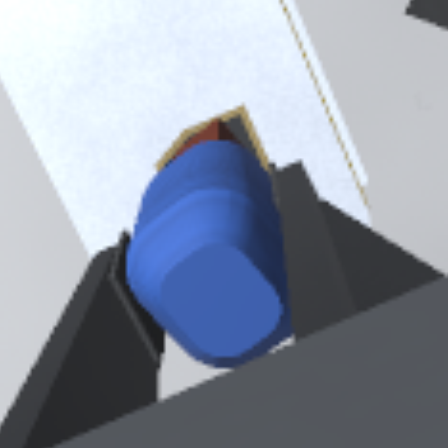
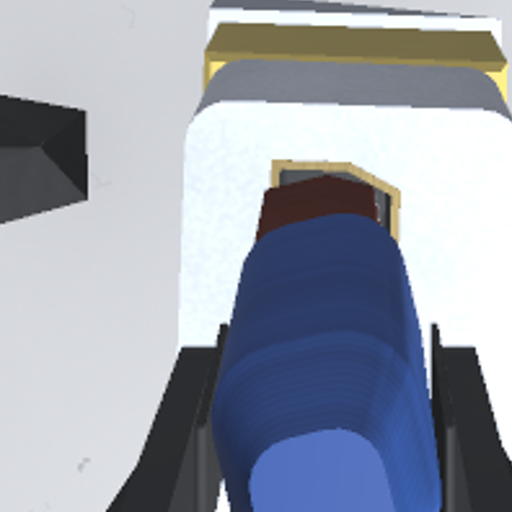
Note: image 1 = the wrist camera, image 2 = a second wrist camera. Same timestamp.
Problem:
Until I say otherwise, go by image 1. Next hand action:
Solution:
Twist the held connector 16 deg clockwise, as seen from its rear end. Then slide it straight in.

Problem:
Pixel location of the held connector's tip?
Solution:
(222, 187)

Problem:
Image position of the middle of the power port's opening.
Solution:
(222, 187)

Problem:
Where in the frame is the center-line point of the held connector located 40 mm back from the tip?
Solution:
(220, 292)

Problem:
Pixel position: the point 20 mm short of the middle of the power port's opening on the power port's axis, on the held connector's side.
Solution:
(221, 231)

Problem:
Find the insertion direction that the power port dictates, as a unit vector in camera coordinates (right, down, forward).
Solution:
[0.01, -0.30, 0.95]

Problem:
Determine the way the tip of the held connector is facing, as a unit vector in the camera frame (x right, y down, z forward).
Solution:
[0.01, -0.30, 0.95]

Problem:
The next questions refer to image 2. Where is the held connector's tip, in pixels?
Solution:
(333, 245)

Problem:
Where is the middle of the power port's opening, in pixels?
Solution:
(333, 245)

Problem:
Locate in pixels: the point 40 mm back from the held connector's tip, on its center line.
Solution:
(325, 487)

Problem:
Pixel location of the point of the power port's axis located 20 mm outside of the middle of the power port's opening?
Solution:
(330, 341)

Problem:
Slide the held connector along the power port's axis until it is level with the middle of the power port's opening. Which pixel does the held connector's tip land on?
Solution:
(333, 245)

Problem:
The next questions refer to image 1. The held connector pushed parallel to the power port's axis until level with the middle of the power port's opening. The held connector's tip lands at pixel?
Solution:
(222, 187)
